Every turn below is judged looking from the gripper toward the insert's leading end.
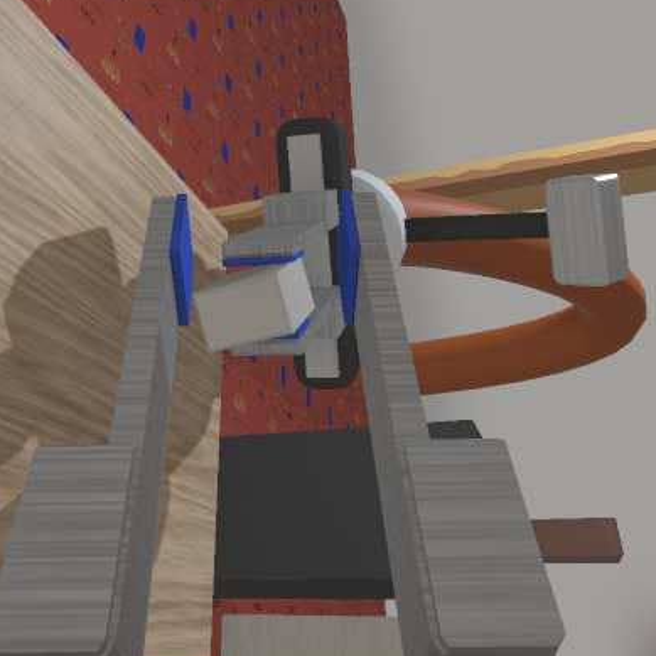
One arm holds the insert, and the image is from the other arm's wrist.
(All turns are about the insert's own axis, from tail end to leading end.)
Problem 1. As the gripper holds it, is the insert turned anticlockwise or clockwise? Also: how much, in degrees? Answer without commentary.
11 degrees clockwise
